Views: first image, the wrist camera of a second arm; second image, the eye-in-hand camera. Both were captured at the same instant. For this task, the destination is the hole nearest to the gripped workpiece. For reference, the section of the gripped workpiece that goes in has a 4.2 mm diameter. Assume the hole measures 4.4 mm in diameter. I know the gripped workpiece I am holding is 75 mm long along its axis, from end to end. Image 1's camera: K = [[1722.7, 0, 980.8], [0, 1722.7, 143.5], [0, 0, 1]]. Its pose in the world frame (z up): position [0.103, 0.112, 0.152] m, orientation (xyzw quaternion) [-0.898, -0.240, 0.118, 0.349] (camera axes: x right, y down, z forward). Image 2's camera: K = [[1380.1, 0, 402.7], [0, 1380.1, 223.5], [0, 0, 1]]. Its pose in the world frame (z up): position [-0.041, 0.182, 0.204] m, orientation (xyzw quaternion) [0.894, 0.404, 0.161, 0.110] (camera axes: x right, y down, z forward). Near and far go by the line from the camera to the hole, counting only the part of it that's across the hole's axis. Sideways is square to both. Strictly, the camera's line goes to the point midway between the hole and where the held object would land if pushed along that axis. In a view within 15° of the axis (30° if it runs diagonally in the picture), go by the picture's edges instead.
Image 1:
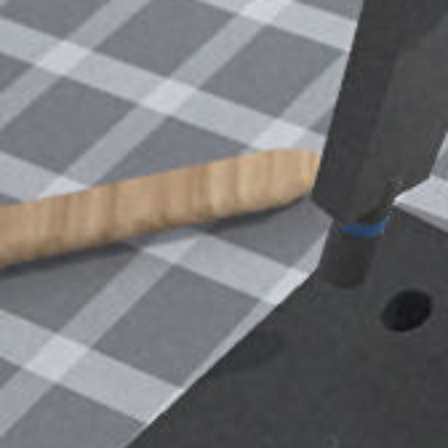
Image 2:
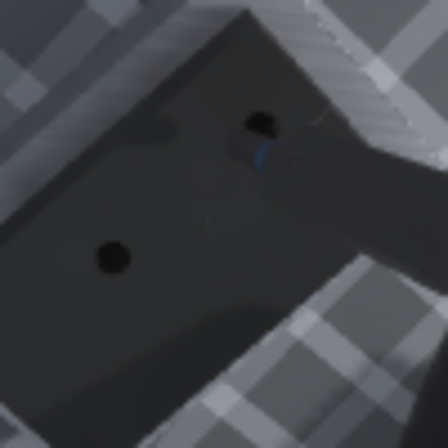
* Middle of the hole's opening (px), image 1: [405, 310]
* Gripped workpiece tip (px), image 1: [342, 270]
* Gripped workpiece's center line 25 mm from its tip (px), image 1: [415, 56]
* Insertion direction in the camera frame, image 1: [0.04, 0.68, 0.73]
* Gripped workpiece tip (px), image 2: [238, 143]
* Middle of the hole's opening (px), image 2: [260, 129]
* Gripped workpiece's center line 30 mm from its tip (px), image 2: [396, 211]
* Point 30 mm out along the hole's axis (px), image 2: [289, 202]
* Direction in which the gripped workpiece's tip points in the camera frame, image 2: [-0.65, -0.28, 0.70]
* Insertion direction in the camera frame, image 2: [-0.20, -0.33, 0.92]
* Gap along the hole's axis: 6.9 mm
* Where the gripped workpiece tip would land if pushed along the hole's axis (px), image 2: [233, 129]
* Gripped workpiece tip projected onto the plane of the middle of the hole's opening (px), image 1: [367, 319]

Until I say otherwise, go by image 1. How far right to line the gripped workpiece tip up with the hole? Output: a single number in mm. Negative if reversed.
3.3

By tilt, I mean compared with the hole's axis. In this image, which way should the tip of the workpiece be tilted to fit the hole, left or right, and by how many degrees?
Right, 28 degrees

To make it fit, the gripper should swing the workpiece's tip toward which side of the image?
Right
